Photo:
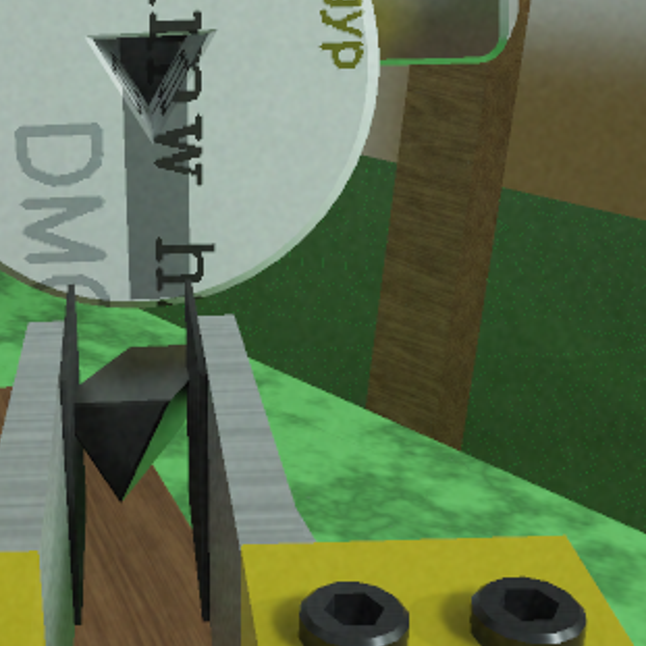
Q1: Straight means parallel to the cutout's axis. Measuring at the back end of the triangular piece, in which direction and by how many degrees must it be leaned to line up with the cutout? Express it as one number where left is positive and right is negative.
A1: -12°
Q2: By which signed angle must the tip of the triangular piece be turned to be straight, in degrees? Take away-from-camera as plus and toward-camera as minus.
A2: -17°
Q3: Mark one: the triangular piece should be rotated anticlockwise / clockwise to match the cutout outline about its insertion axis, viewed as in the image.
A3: clockwise
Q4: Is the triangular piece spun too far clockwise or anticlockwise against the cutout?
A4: anticlockwise
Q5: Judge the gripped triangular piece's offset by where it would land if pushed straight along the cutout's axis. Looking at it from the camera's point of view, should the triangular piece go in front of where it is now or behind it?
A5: front
